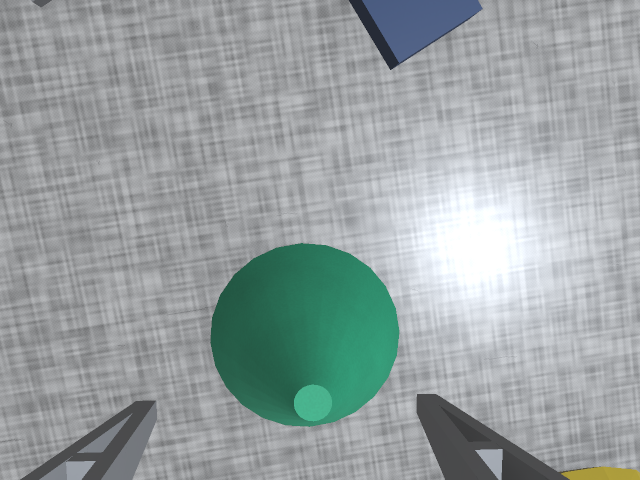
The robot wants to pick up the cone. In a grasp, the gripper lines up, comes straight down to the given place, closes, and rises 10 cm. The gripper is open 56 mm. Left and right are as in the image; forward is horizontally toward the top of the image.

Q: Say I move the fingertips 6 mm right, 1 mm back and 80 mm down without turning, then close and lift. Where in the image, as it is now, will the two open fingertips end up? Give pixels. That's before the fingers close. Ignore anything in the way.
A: (224, 316) and (385, 314)

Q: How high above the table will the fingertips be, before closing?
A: 52 mm

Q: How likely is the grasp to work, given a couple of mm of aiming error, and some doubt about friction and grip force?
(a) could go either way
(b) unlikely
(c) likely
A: b

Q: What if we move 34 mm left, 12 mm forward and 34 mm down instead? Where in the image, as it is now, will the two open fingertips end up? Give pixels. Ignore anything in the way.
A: (50, 316) and (263, 313)

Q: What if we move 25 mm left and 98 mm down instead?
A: (145, 303) and (295, 301)
